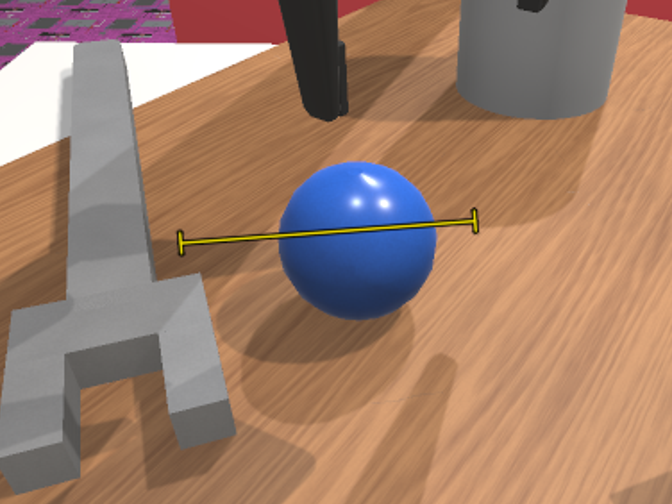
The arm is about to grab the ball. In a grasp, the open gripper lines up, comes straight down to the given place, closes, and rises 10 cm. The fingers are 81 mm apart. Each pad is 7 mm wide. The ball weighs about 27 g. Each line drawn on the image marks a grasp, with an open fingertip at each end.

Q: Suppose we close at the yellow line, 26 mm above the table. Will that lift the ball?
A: Yes.
